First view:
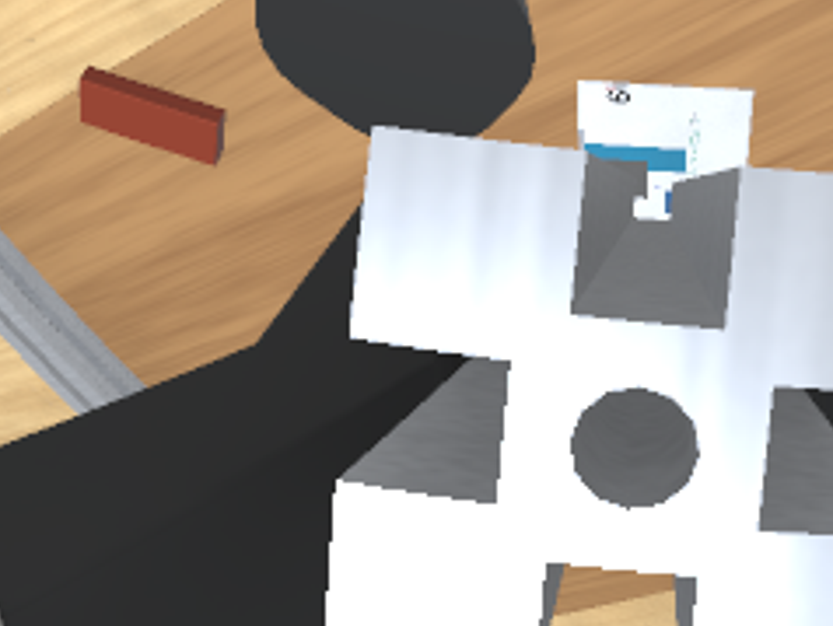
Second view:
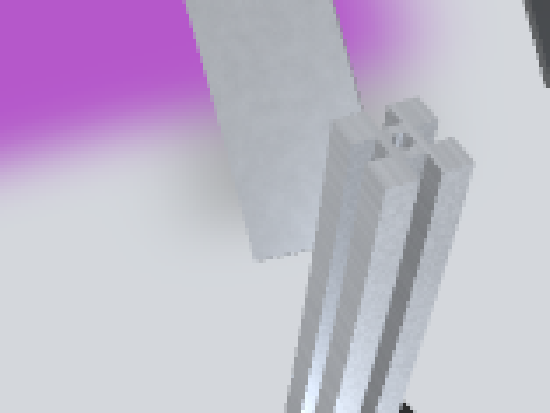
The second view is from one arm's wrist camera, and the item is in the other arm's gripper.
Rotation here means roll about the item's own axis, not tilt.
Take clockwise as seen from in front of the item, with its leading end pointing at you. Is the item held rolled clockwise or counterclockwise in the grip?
counterclockwise
